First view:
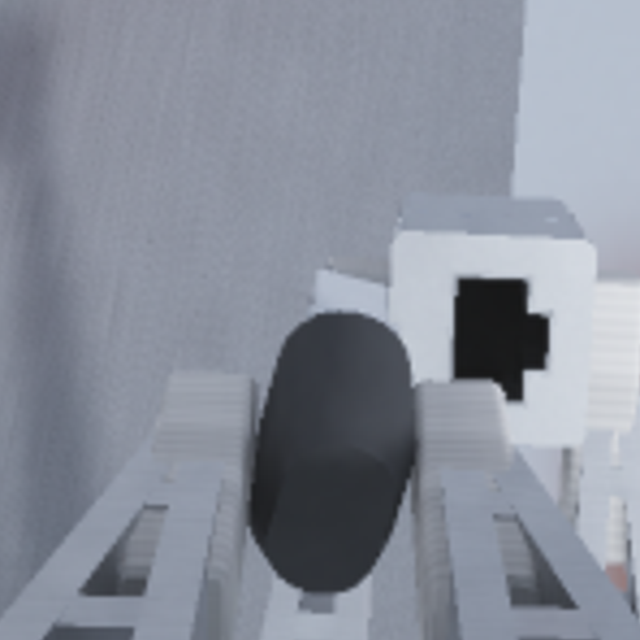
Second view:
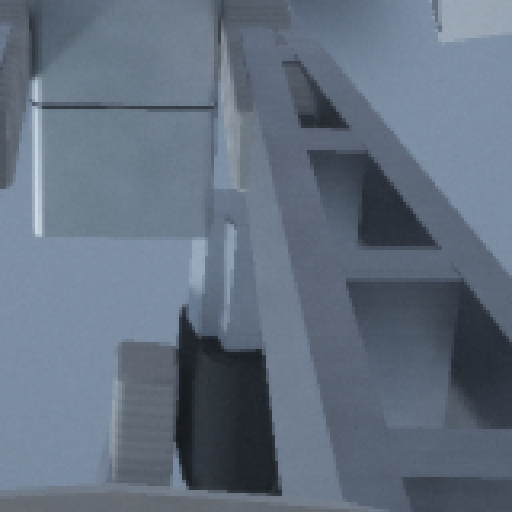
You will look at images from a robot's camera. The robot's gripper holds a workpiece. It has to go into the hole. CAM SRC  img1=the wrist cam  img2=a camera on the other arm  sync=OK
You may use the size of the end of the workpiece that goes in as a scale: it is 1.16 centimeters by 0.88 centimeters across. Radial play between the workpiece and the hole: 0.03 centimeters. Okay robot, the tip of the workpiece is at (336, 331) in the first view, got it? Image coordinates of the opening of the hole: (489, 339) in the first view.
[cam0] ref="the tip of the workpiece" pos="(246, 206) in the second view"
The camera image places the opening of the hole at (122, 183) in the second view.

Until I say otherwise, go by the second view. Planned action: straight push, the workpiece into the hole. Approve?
No. Tilt the workpiece's tail end 3 degrees to the right and 12 degrees away from the viewer, pivoting on its tip. Roll it 14 degrees anticlockwise, as seen from its tail end. Shift the workpiece 15 mm to the left and 2 mm toward the viewer. Then guide it straight in.
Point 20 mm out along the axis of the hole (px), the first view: (495, 384)
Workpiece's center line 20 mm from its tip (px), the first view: (333, 425)
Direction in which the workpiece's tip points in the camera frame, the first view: [-0.01, -0.34, 0.94]
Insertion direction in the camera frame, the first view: [0.04, -0.13, 0.99]
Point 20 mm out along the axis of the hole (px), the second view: (121, 323)
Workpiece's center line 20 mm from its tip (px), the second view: (232, 364)
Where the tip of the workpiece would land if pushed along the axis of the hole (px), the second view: (248, 182)
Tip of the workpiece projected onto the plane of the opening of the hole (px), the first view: (339, 325)
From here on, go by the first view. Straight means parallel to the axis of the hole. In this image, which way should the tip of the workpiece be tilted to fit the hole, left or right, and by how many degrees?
Right, 3 degrees
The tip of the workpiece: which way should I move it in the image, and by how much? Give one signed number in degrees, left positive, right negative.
-3°
